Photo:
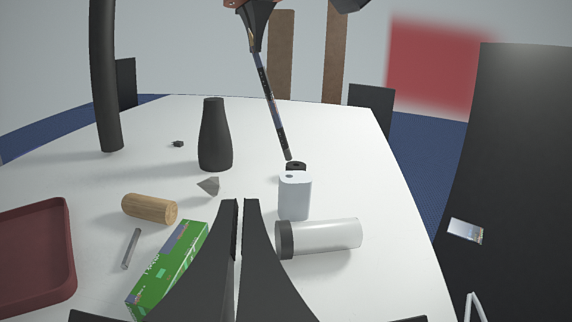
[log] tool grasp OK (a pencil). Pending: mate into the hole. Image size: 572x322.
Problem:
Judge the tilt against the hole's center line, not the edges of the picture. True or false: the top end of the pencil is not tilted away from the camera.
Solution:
True
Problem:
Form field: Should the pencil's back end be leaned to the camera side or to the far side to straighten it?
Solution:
The back end should be leaned 3° to the far side.
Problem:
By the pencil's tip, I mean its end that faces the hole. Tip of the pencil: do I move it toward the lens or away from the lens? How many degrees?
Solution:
Toward the lens, 3°
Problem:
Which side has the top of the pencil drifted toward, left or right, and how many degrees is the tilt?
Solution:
Left, 18°
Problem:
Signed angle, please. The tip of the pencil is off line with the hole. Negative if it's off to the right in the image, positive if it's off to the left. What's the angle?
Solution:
-18°
